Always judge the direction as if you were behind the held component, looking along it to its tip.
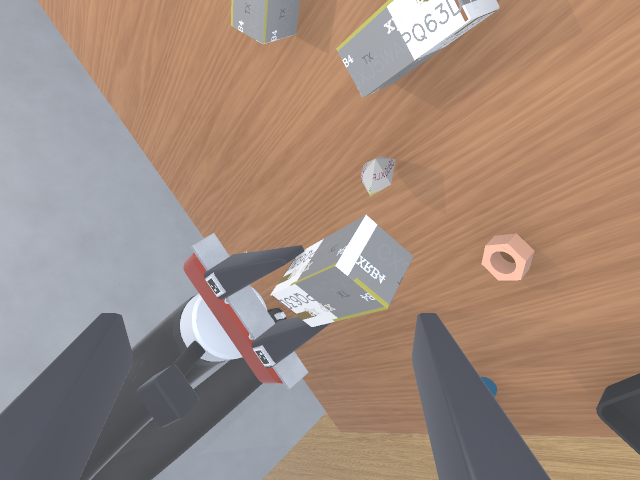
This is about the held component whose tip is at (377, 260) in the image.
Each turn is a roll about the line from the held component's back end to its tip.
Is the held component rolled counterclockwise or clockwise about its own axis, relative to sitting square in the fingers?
clockwise
